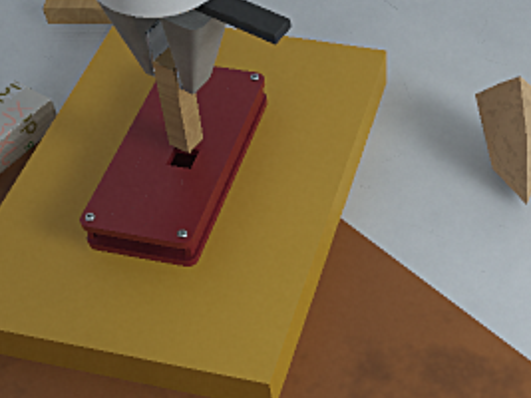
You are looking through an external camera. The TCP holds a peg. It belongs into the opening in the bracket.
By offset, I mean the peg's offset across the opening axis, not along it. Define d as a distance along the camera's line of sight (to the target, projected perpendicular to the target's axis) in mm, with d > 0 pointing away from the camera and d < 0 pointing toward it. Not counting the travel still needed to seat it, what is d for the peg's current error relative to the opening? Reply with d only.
7.8
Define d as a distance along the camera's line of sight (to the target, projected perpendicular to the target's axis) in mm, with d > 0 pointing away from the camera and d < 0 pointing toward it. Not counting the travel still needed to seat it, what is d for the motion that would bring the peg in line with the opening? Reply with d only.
-7.8
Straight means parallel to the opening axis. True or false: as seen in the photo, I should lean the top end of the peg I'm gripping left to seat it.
True
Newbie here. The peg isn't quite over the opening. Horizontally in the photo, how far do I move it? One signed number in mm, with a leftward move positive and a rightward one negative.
+3.8 mm
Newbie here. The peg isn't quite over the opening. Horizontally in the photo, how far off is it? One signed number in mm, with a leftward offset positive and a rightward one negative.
-3.8 mm
